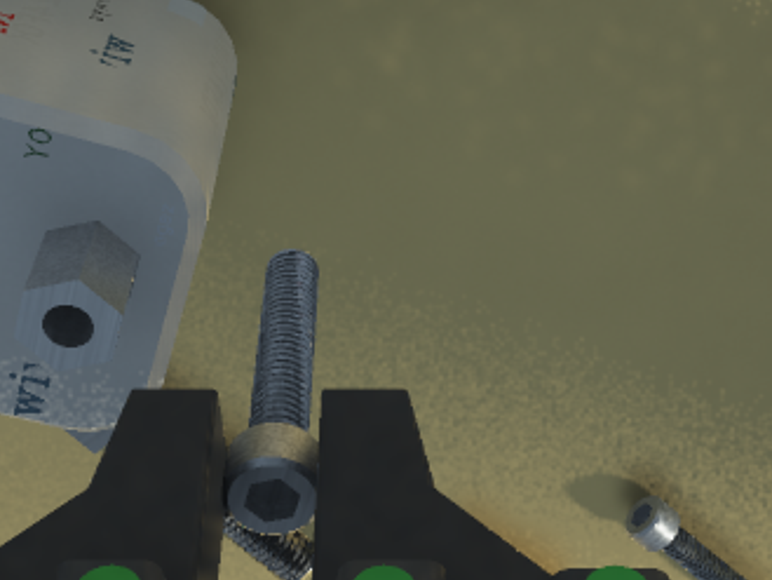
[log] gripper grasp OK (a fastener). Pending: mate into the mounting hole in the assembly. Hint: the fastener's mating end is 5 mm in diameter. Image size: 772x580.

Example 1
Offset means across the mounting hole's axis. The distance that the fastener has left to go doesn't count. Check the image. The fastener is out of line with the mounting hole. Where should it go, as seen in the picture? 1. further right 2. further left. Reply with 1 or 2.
2
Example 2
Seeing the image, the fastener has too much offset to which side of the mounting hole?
The right
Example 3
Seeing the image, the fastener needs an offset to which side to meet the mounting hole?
The left
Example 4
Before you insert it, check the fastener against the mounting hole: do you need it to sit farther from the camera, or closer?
Farther
